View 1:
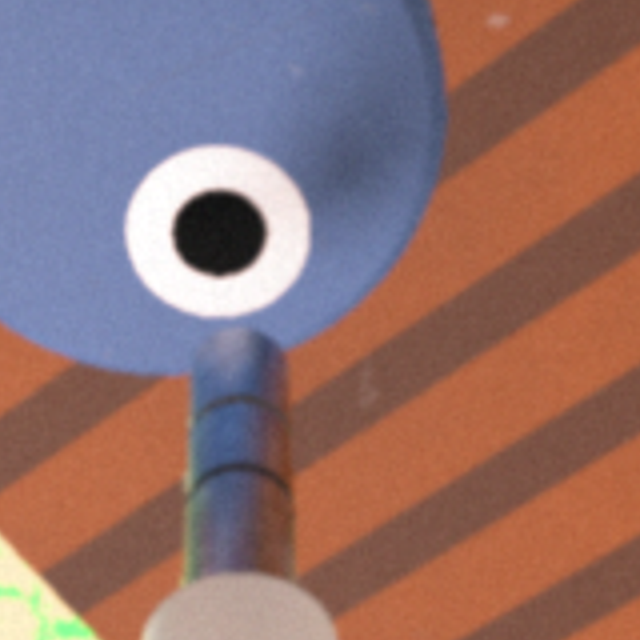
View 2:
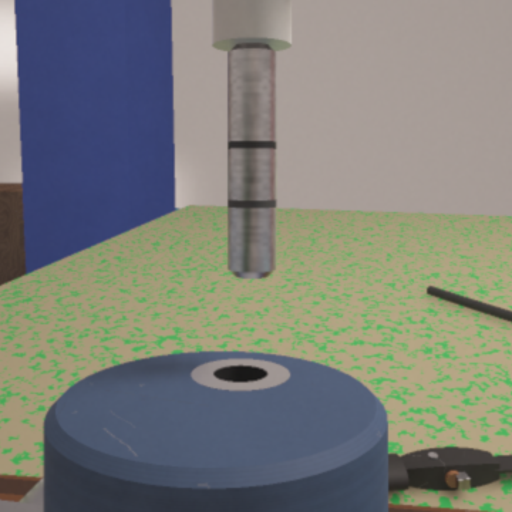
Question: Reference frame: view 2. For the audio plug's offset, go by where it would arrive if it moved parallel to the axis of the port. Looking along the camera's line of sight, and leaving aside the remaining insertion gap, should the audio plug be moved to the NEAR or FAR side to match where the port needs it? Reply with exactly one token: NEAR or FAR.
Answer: NEAR
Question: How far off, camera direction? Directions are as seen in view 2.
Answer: 3 mm too far from the camera.
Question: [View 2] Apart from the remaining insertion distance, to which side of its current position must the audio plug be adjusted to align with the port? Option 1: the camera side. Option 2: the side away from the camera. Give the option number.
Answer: 1
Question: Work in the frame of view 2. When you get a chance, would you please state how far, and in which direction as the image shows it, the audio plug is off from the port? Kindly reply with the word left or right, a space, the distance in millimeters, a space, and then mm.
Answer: right 1 mm
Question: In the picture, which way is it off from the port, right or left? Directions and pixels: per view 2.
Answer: right
